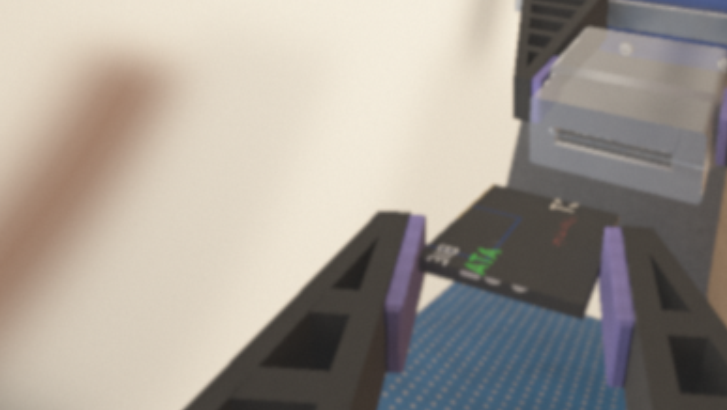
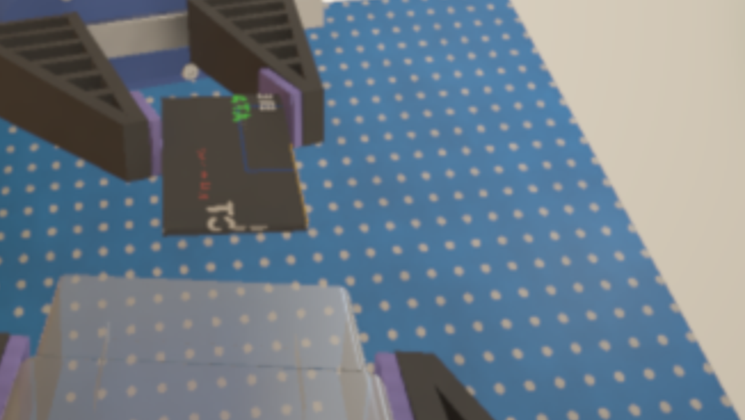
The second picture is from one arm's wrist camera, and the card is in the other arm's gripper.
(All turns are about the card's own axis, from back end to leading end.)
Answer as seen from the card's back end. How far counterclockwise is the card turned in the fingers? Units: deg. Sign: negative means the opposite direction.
-4
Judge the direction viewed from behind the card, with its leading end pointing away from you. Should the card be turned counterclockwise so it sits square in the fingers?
Yes
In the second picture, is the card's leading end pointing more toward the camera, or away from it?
Toward
